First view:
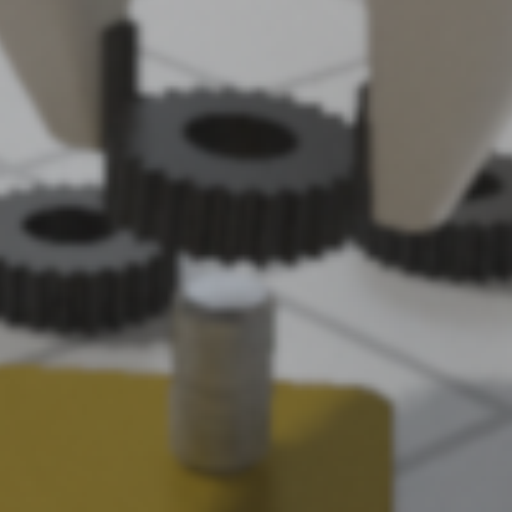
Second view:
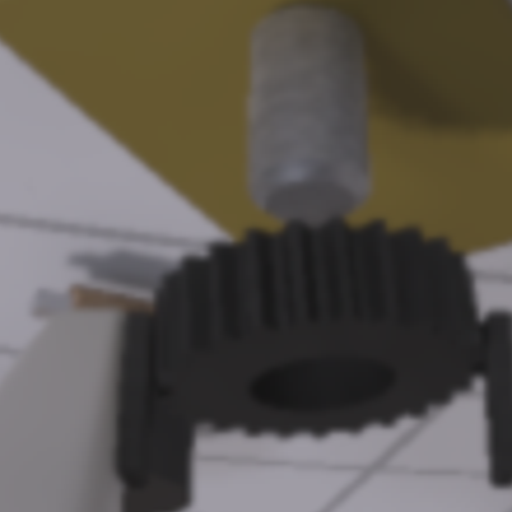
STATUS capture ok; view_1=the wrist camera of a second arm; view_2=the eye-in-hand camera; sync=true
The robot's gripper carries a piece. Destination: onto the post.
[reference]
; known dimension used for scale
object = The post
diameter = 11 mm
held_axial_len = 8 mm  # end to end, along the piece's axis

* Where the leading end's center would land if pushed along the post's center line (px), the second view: (311, 202)
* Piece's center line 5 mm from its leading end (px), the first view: (237, 166)
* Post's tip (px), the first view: (226, 290)
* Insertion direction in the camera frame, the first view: [-0.07, 0.94, 0.34]
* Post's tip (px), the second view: (310, 203)
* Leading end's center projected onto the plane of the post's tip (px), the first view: (228, 290)
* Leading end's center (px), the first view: (232, 210)
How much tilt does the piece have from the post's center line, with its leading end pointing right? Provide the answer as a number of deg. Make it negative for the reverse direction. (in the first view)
-3
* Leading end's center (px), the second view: (314, 294)
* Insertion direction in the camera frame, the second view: [-0.02, -0.81, 0.59]
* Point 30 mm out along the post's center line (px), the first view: (240, 23)
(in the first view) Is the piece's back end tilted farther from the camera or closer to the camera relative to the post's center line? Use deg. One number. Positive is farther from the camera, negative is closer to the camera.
-2
